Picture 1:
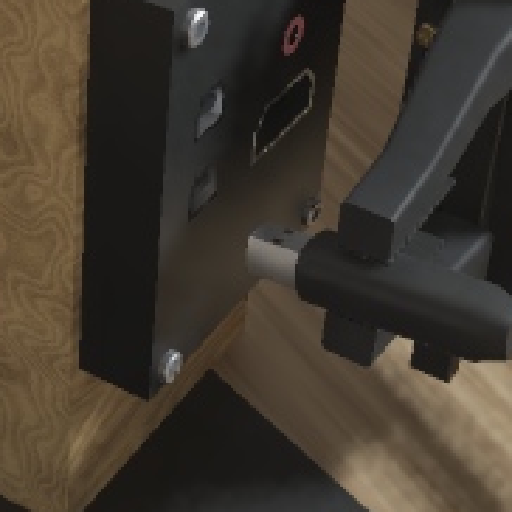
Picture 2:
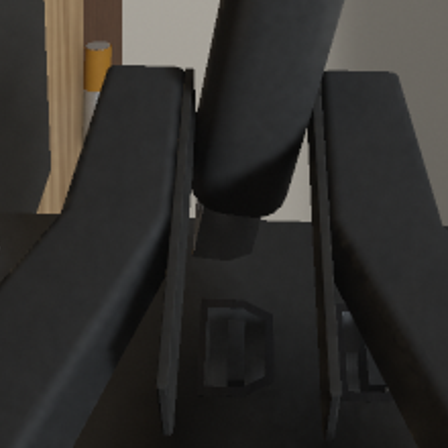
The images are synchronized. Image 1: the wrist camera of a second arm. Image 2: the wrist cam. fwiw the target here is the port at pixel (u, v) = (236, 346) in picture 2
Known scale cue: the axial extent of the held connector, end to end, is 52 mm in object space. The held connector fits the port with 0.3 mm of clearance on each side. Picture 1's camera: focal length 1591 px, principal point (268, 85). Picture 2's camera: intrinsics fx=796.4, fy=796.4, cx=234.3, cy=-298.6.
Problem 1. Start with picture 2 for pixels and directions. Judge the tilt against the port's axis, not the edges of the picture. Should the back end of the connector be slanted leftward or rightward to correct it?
It should be slanted leftward.

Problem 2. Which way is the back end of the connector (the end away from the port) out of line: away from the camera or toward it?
Away from the camera

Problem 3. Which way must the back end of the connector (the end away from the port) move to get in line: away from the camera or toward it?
Toward it

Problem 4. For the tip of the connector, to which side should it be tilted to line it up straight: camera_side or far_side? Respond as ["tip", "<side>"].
["tip", "far_side"]

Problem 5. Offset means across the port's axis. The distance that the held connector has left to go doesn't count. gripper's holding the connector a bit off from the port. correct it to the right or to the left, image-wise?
to the right

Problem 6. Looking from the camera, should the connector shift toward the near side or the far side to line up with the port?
Near side

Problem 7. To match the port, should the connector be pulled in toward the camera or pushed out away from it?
Pulled in
